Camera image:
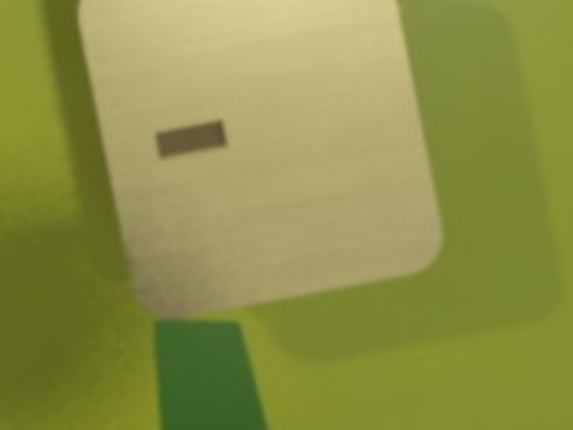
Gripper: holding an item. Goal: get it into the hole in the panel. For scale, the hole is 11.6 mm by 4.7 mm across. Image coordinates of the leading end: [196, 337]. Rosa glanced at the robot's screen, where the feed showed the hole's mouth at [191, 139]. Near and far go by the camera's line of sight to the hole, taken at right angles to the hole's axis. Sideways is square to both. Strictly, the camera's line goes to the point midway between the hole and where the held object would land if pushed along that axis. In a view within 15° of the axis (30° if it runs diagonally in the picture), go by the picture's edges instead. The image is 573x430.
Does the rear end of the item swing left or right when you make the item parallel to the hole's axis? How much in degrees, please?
2° right

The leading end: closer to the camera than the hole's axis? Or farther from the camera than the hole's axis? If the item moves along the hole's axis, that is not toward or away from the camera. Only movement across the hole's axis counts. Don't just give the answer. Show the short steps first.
Leading end at [196, 337], hole at [191, 139]
Gap along the axis ≈ 37.7 mm
Pushed straight in, it lands at [165, 231]
Its miss has a component of 77.4 px farther from the camera
Scale that way ≈ 6.05 px/mm
Offset = 77.4 / 6.05 = 12.8 mm
So: Farther

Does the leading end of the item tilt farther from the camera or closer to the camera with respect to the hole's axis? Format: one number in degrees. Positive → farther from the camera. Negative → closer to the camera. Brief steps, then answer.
Leading end at [196, 337]
20 mm back along its center line: [208, 403]
If it were straight, that would be at [220, 416]
The difference has a component of 16.2 px closer to the camera
At about 8.6 px/mm, that's 16.2 / 8.6 = 1.9 mm
Its rear end leans asin(1.9 / 20) = 5° that way, so its leading end points farther from the camera
So: 5

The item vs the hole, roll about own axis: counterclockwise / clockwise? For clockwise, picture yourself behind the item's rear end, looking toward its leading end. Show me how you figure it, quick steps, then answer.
Across its leading end, its midline runs from [154, 335] to [239, 338]
Matched to the hole, that would run from [155, 343] to [238, 329]
So it's rolled about 11° clockwise
So: Clockwise
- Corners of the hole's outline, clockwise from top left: [154, 132], [222, 119], [228, 146], [159, 160]
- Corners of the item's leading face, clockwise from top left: [154, 318], [239, 321], [240, 355], [154, 352]
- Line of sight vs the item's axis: 21°
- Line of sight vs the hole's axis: 18°
